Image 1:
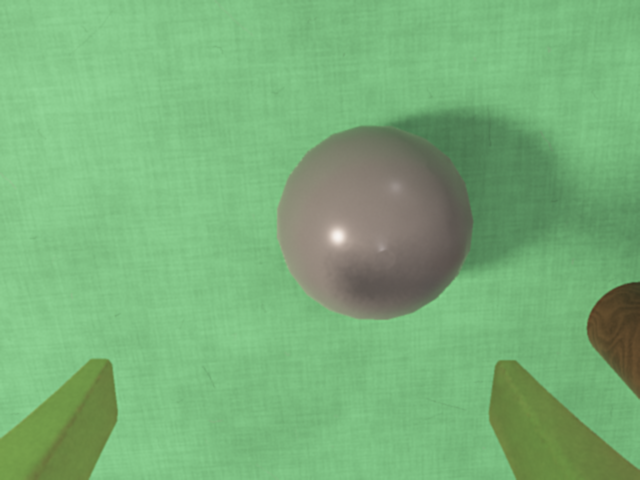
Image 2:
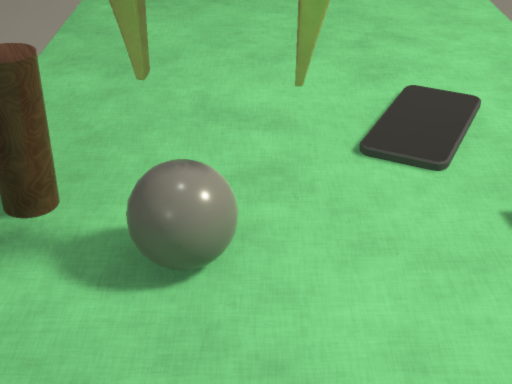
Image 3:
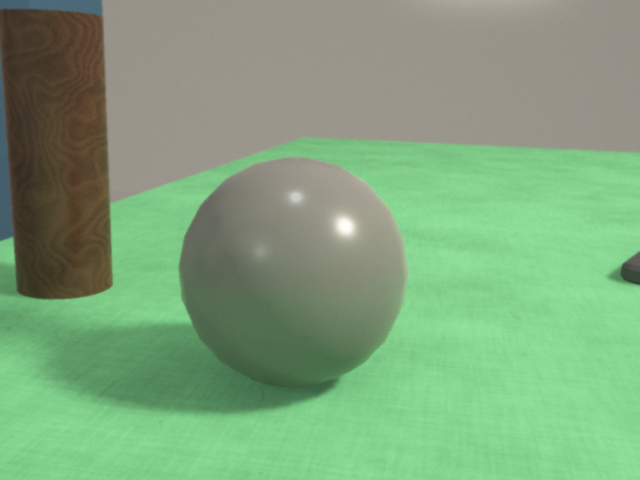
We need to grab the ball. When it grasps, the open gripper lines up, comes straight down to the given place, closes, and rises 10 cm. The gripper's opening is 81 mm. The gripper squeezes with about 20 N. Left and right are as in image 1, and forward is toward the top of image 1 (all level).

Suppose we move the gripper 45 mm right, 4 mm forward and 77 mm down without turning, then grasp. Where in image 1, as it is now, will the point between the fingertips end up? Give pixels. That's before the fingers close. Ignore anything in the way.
(438, 245)

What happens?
A finger hits the ball on the way in.

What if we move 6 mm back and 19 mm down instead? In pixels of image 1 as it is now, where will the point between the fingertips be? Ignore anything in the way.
(305, 365)

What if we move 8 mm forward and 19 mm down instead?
(304, 316)

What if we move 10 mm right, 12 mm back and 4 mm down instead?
(349, 420)

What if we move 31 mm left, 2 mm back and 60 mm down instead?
(204, 284)

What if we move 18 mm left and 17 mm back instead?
(226, 452)

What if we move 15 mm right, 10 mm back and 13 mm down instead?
(369, 393)

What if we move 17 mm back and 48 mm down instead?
(306, 344)

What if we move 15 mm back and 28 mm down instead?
(304, 374)
